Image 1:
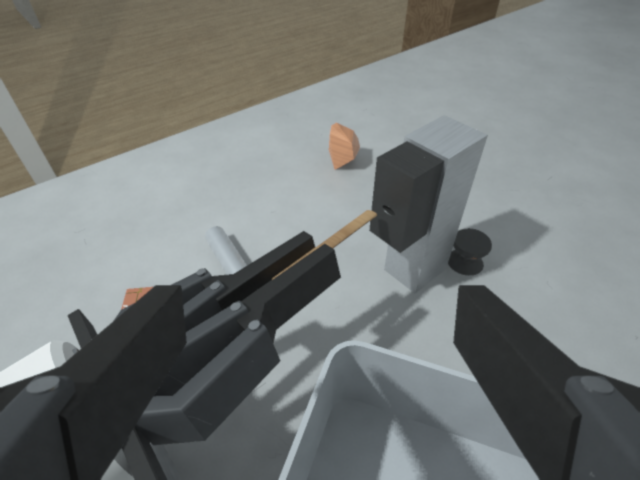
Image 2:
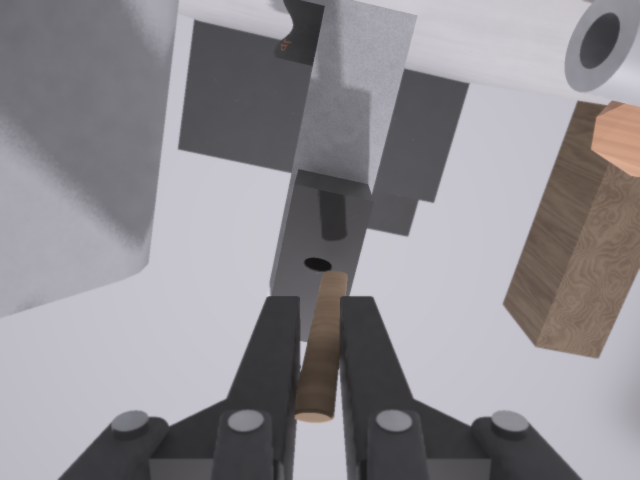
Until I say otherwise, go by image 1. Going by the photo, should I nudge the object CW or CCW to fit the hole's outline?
Nudge it 12° CW.

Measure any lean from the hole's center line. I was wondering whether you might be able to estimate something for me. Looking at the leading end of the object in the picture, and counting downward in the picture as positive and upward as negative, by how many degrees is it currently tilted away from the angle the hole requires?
-4°

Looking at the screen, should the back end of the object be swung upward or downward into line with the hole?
upward

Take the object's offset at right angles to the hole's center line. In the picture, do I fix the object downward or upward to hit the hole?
Fix it downward in the picture.

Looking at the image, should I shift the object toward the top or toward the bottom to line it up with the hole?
Shift it toward the bottom of the image.

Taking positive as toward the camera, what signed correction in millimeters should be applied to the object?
+3.8 mm

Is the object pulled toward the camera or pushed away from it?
pushed

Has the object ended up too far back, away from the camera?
Yes

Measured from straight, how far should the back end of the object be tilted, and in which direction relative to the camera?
2°, away from the camera
